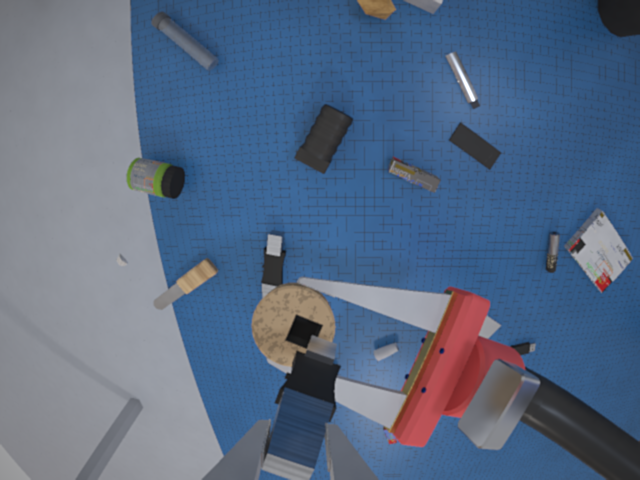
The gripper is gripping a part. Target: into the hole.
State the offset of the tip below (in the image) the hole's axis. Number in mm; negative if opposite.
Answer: 9.1

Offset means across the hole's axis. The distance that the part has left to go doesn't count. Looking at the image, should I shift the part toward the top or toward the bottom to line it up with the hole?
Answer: Shift it toward the top of the image.

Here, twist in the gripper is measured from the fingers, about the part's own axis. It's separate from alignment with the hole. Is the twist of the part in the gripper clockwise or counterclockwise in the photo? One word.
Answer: clockwise

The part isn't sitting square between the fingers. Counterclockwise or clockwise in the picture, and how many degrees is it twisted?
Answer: Clockwise, 14.9°

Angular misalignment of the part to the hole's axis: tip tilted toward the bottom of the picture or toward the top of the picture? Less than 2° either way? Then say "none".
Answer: up

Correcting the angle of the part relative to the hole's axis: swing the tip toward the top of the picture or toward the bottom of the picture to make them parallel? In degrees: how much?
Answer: 6.8° down

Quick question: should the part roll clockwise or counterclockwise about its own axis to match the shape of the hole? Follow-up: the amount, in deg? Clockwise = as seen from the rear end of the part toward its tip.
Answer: 3.3° clockwise

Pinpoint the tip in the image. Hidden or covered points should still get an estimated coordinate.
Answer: (320, 350)

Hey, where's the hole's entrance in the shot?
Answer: (304, 332)

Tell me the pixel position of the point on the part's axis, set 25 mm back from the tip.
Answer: (315, 367)

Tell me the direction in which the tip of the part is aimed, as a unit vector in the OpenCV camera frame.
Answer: [0.10, -0.08, 0.99]

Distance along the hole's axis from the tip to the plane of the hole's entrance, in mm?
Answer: Hard to tell when looking along the axis: about 0 to 17 mm. A look from the side would settle it.

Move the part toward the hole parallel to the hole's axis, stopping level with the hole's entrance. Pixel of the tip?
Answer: (319, 346)

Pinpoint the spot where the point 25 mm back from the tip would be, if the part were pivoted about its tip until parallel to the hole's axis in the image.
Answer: (321, 362)

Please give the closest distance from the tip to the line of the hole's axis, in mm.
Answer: 13.6
